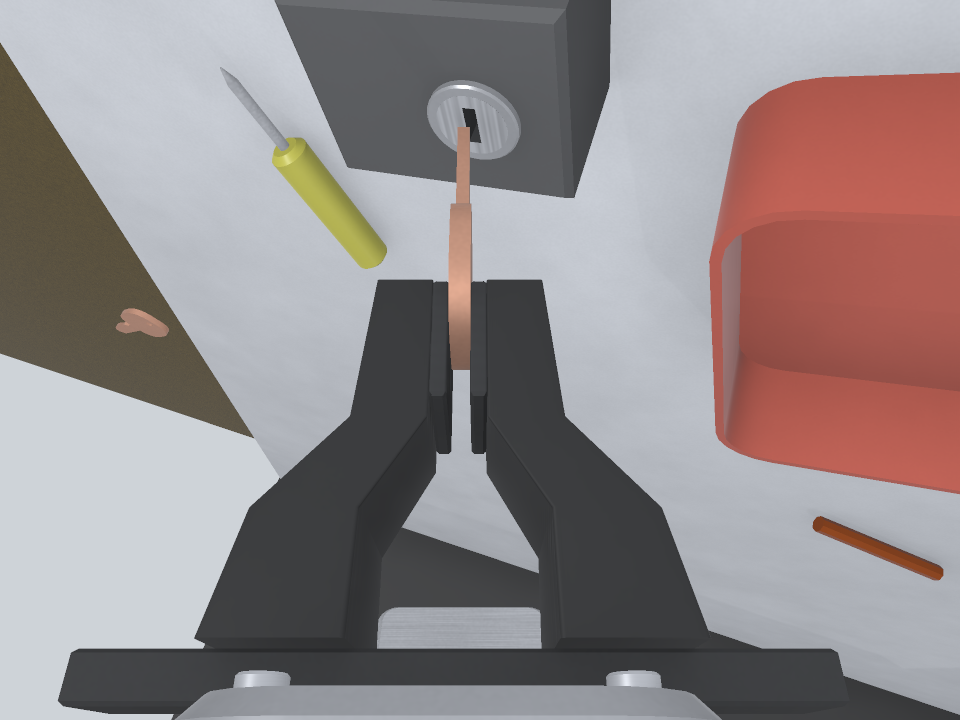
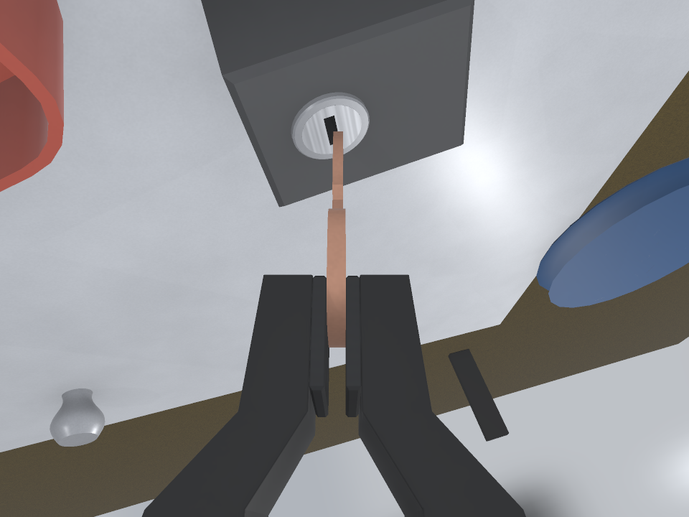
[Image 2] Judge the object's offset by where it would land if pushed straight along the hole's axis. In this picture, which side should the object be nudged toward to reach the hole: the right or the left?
It should be nudged toward the left.
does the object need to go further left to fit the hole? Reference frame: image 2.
yes
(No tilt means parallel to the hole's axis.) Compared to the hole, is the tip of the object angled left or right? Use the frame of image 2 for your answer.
Right.
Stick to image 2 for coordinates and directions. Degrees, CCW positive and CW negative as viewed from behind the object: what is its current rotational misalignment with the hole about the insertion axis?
-8°
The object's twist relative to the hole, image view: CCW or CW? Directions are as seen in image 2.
CW
